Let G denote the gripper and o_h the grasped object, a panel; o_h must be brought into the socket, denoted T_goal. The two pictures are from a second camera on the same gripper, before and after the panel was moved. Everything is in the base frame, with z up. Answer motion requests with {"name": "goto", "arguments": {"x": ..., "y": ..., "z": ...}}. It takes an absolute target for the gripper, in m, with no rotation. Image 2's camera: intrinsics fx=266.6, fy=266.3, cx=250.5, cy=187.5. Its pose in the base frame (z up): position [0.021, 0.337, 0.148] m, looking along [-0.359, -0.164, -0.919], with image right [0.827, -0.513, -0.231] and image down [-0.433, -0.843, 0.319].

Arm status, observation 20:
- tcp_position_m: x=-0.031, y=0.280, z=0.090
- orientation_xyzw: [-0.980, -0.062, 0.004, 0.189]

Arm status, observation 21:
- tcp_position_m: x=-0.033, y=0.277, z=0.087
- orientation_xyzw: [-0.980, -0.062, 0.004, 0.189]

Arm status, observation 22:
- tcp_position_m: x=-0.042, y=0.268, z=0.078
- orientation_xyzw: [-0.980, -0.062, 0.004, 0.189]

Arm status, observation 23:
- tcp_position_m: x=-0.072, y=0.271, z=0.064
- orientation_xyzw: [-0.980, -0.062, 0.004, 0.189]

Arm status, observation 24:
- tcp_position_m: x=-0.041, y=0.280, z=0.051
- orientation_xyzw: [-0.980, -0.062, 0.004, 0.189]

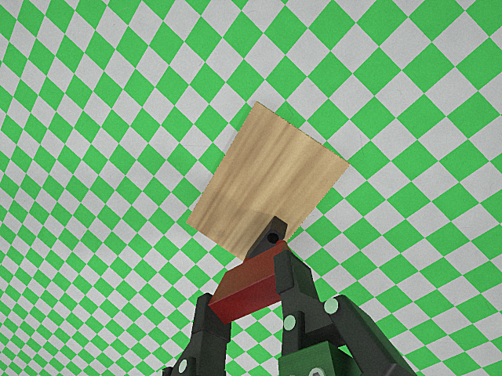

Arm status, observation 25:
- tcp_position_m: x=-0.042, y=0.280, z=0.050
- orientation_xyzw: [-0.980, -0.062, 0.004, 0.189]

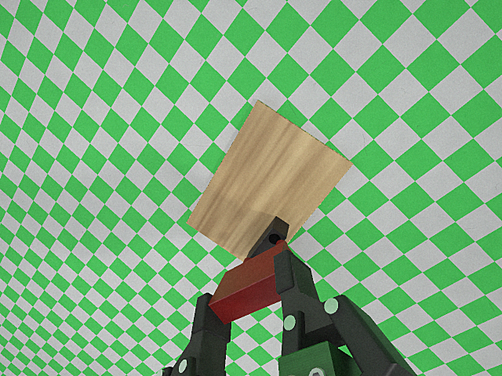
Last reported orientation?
[-0.980, -0.062, 0.004, 0.189]

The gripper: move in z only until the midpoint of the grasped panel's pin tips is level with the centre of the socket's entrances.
{"name": "goto", "arguments": {"x": -0.042, "y": 0.280, "z": 0.047}}

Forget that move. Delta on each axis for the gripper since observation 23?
x=0.030, y=0.009, z=-0.014

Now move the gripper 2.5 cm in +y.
{"name": "goto", "arguments": {"x": -0.042, "y": 0.305, "z": 0.050}}
